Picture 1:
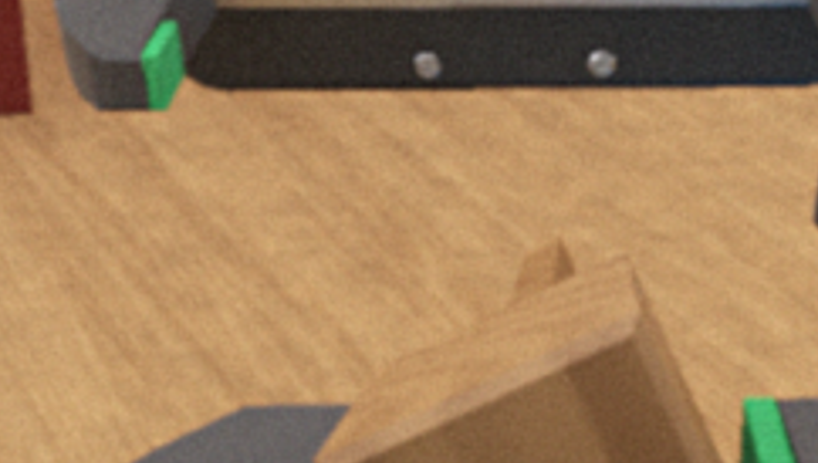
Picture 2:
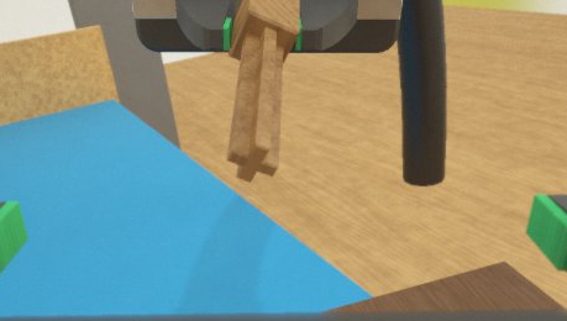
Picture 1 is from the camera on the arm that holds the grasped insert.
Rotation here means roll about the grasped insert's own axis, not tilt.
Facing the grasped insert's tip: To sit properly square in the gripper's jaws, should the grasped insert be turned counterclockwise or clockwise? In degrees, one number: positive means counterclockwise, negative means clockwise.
25

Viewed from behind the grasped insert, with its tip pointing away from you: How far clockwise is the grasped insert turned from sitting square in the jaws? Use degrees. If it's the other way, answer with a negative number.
-25
